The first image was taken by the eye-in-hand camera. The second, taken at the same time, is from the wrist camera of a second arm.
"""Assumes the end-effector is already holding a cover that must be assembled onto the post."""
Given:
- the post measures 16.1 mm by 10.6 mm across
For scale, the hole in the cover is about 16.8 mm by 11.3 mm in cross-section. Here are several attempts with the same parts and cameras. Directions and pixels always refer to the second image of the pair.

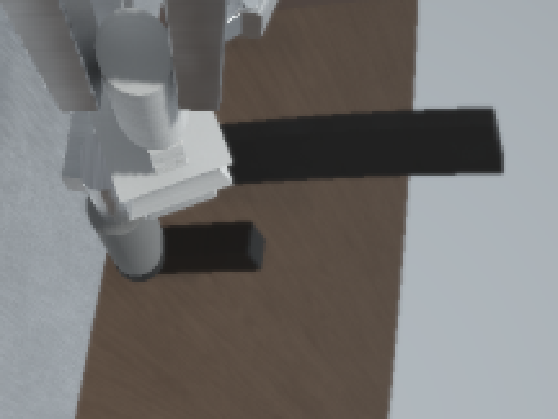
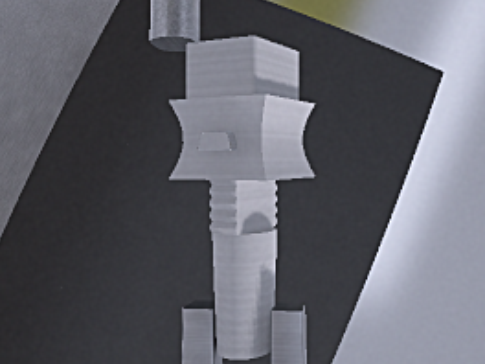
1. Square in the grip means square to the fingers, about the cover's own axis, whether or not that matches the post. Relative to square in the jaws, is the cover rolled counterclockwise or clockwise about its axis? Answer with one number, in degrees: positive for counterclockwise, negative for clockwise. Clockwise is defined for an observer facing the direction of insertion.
21

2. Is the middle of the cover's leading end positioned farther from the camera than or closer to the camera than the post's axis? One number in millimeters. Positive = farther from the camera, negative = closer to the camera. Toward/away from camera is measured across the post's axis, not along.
-1.7

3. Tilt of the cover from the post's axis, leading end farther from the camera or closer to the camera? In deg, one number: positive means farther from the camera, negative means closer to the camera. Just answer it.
-3

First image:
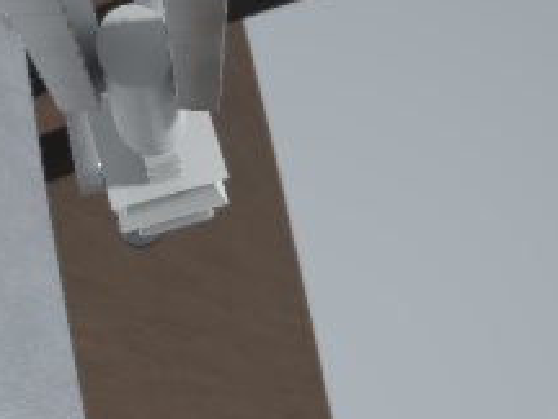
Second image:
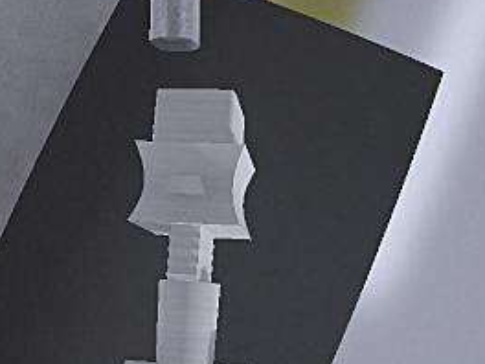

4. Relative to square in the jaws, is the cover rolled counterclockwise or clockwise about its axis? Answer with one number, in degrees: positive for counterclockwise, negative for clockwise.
17

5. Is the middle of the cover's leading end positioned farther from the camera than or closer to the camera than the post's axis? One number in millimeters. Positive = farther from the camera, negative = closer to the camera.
6.1

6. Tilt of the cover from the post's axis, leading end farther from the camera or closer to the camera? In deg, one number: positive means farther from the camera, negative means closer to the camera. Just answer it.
10
